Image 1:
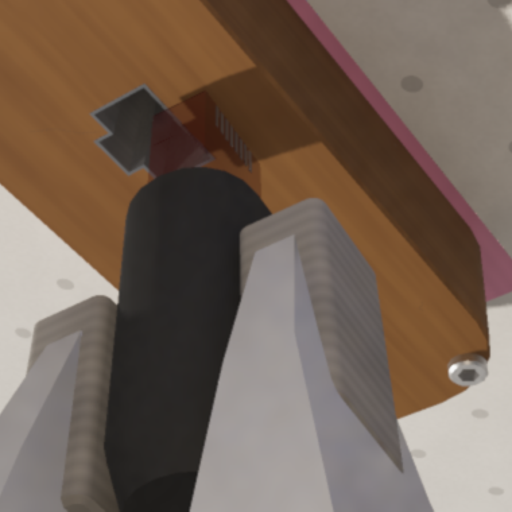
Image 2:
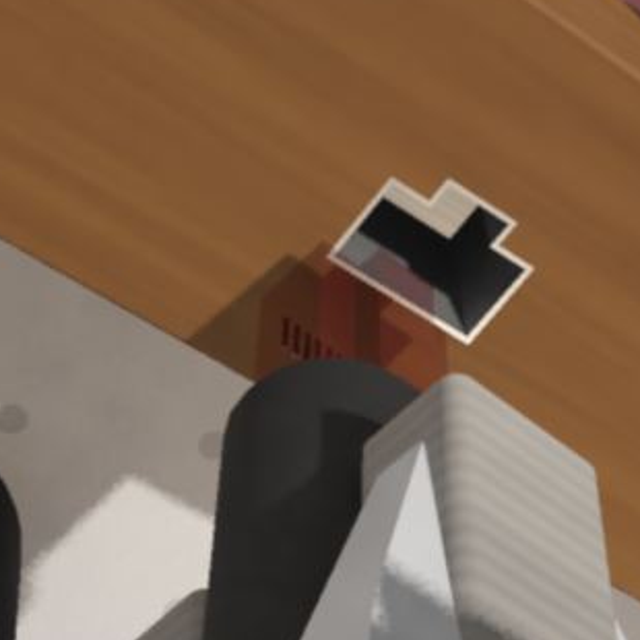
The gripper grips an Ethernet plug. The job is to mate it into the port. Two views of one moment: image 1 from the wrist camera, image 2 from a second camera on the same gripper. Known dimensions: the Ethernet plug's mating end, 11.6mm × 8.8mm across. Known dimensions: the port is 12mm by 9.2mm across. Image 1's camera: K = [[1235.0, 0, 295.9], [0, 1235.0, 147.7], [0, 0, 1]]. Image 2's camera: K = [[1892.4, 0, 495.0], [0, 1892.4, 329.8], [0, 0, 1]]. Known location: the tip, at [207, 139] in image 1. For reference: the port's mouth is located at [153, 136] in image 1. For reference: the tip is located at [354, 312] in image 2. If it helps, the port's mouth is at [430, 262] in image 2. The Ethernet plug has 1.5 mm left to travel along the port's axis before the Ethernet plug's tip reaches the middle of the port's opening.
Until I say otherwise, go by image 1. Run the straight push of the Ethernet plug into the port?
Not yet. Swing the Ethernet plug's tail end 4 deg left and 5 deg away from the camera, pivoting on its tip. Roll it 5 deg counterclockwise, as seen from its tail end. Move the Ethernet plug 6 mm left and 2 mm away from the camera. Then guide it straight in.
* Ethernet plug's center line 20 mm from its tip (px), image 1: [205, 263]
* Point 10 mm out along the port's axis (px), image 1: [141, 198]
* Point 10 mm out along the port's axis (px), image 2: [442, 336]
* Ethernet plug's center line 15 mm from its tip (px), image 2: [351, 449]
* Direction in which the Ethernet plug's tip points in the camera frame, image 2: [-0.05, -0.60, 0.80]
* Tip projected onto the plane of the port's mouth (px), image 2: [353, 301]
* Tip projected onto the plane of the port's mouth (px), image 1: [208, 130]
